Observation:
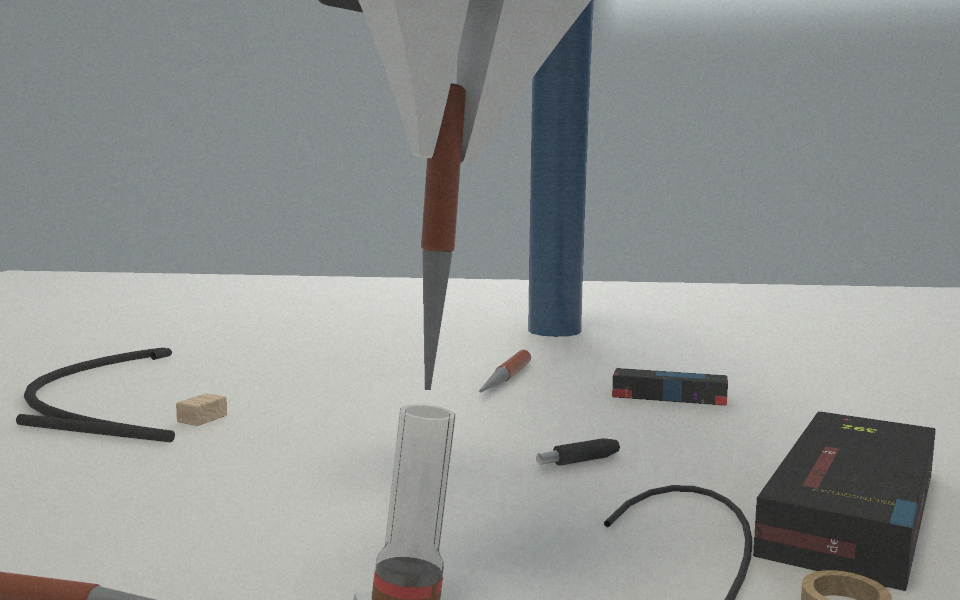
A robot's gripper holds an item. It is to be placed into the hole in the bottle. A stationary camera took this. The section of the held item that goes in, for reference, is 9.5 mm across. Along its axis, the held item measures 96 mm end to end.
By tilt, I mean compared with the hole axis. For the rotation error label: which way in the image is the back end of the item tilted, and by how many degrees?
Left, 3°
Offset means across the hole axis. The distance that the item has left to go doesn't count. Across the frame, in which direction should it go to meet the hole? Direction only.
right
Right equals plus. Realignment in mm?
0.9 mm
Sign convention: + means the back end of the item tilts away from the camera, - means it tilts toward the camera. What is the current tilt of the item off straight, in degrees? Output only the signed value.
+7
